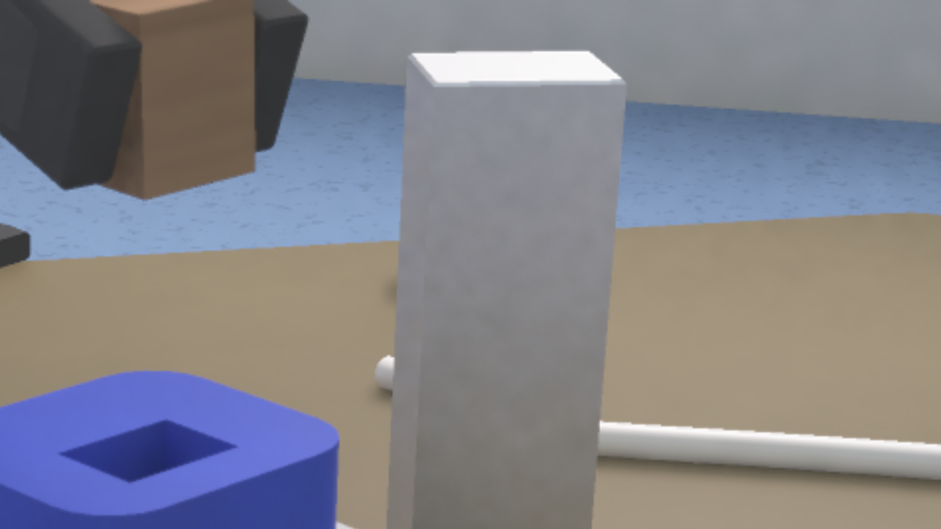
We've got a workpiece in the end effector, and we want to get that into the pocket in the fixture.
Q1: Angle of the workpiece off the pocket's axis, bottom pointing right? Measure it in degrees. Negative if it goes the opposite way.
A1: 1.7

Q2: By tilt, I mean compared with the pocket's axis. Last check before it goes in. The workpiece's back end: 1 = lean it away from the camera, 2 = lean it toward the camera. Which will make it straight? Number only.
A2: 1

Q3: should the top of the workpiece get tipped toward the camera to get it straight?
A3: no

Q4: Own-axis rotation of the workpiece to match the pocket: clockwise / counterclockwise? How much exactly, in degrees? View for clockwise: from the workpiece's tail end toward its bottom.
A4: 3.4 degrees counterclockwise

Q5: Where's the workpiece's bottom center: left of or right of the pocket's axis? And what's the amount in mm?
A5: 2.1 mm right

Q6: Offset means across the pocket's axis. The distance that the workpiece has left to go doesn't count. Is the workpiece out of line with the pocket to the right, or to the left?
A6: right

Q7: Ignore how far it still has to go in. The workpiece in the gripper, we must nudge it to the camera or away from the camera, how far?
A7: Away from the camera, 2.6 mm.
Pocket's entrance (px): [148, 450]
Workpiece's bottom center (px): [168, 176]
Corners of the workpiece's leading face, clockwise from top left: [81, 180], [191, 152], [255, 172], [144, 201]
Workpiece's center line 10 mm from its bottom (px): [166, 88]
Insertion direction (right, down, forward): [0.00, 0.92, 0.39]
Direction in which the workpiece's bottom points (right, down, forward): [0.03, 0.91, 0.41]

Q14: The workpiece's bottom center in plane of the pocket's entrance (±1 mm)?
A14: No
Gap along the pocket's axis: 33.8 mm
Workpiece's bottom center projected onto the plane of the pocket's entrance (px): [166, 458]
